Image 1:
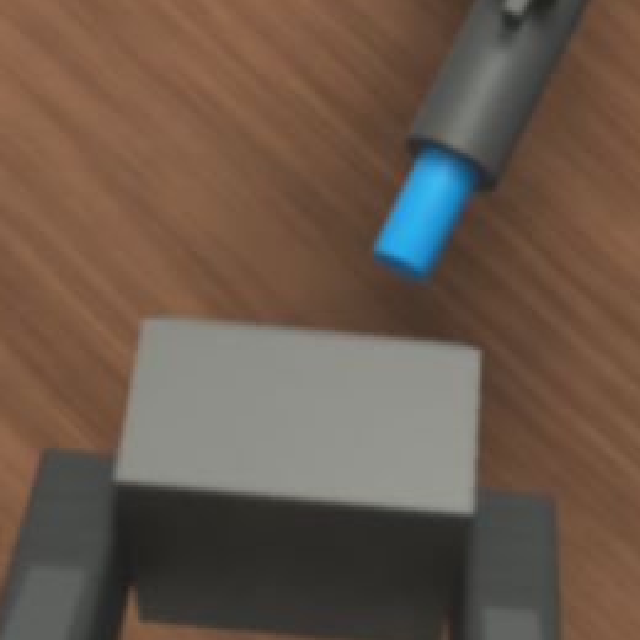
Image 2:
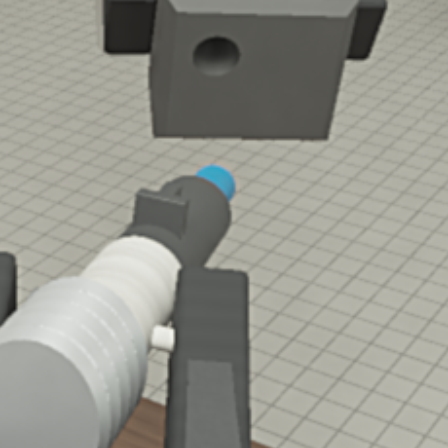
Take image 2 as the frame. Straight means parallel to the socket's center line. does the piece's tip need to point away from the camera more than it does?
no
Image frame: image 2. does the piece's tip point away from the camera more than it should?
yes
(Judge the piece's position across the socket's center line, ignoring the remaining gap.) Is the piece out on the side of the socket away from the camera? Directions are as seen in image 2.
Yes
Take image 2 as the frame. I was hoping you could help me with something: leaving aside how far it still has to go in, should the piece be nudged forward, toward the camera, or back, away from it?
forward
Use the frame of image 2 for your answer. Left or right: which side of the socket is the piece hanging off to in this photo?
left
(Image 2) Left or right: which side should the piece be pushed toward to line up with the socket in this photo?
right
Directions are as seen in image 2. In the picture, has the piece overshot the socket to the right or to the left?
It has overshot to the left.
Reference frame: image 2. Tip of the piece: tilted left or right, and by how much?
Right by 16°
